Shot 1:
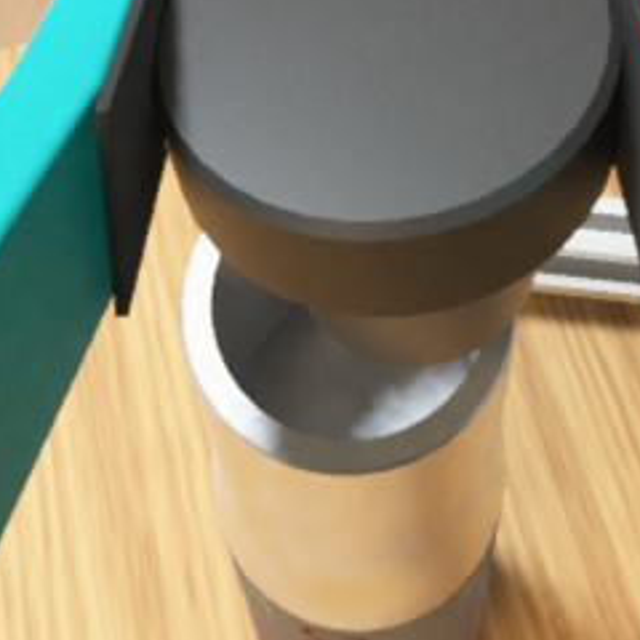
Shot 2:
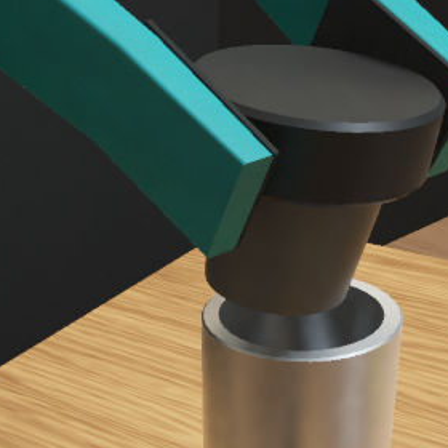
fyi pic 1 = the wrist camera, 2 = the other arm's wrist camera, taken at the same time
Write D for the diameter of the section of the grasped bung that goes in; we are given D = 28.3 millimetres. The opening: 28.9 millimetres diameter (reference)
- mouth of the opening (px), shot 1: (349, 293)
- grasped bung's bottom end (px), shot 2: (275, 281)
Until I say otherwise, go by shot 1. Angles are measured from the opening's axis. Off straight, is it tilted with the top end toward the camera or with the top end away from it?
Top away
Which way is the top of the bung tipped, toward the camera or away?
away
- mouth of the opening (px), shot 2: (300, 312)
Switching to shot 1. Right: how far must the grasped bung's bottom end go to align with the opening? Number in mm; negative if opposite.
-6.9
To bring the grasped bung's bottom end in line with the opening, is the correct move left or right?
left
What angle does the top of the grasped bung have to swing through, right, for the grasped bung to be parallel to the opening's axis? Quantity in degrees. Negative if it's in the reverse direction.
+5
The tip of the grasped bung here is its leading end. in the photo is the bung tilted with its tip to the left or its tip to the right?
right
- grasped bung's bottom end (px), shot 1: (416, 249)
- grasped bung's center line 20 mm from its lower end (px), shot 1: (397, 127)
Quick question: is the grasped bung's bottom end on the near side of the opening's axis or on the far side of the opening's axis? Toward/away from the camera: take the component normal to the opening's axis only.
far side
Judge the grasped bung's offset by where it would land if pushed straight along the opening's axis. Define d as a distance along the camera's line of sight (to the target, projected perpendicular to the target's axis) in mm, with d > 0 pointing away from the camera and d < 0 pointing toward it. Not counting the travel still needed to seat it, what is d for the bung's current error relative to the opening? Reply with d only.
0.6
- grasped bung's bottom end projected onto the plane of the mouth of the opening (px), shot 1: (415, 286)
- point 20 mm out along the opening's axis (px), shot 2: (304, 206)
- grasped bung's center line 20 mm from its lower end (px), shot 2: (296, 170)
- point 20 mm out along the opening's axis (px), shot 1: (343, 204)
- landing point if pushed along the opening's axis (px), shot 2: (274, 325)
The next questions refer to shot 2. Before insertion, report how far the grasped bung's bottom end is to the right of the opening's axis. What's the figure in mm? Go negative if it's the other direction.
-4.4
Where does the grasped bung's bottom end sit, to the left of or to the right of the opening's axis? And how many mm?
left, 4.4 mm
